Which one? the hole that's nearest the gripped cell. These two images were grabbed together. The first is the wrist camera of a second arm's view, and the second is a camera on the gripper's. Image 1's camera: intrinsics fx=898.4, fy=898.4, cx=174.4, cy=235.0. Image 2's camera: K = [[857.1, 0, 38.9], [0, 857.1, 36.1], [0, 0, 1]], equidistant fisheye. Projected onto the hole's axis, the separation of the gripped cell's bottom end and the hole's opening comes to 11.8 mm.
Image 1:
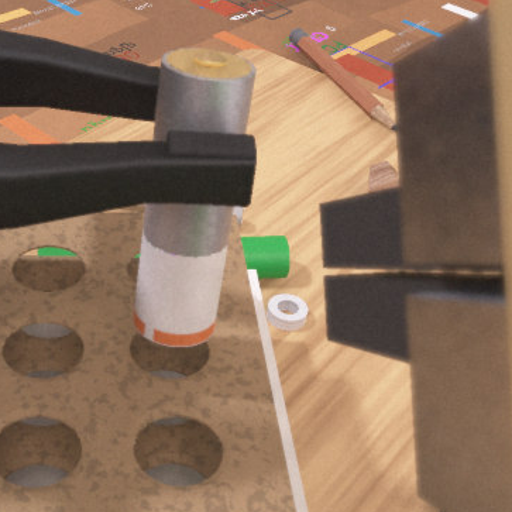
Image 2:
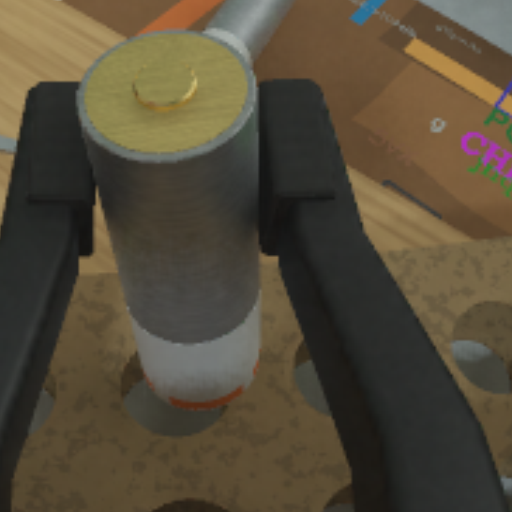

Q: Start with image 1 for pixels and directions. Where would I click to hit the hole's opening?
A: [169, 347]

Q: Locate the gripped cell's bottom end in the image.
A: [173, 323]

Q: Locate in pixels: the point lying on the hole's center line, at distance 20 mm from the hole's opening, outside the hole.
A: [175, 290]

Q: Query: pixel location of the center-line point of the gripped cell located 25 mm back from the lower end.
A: [185, 239]

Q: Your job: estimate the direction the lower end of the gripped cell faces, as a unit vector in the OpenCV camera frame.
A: [-0.11, 0.87, 0.49]

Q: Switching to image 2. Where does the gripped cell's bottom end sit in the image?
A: [200, 358]

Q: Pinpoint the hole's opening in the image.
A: [176, 383]

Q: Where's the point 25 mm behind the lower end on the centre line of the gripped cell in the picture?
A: [192, 288]

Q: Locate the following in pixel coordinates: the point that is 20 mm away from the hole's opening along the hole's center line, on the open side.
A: [184, 339]

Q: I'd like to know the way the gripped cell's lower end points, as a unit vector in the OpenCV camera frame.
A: [0.20, 0.73, 0.65]

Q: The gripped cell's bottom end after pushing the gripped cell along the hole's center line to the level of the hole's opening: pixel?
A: [195, 382]

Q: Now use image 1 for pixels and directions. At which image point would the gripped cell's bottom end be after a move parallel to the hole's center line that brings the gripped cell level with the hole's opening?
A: [170, 356]

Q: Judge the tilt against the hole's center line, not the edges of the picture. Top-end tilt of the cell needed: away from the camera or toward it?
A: The top end needs tilting 8° toward the camera.

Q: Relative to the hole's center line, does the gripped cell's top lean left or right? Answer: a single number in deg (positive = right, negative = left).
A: 2

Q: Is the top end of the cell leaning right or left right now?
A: Right

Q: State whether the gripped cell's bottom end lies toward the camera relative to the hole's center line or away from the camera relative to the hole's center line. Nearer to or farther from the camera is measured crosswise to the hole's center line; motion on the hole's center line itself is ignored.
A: toward

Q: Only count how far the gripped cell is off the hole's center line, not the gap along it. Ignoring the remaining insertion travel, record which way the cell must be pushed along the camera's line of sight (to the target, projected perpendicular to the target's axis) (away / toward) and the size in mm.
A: Away, 3 mm
